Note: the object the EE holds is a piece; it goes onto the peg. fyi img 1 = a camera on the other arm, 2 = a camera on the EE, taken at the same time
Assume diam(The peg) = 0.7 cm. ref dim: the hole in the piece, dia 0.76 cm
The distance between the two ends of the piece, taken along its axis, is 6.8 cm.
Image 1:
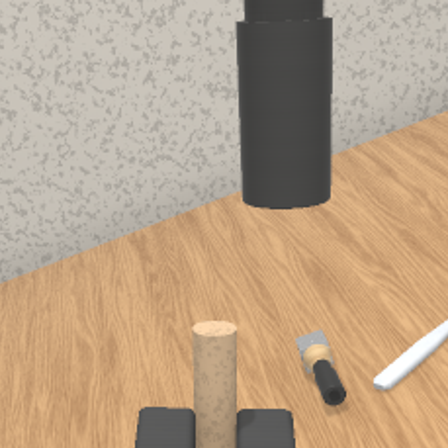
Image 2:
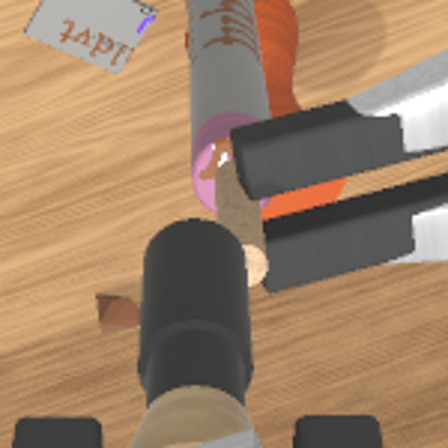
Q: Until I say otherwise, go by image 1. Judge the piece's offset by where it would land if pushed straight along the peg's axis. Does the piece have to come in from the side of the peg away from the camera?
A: Yes
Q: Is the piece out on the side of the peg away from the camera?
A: Yes
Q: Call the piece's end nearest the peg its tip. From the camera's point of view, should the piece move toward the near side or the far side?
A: Toward the near side.
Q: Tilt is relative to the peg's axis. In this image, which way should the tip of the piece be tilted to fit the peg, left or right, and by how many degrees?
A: Left, 3 degrees
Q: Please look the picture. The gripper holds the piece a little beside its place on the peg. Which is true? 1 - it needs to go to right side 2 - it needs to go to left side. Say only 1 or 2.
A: 2
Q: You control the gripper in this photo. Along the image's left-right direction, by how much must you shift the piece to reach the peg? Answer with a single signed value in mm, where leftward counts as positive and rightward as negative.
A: +11 mm
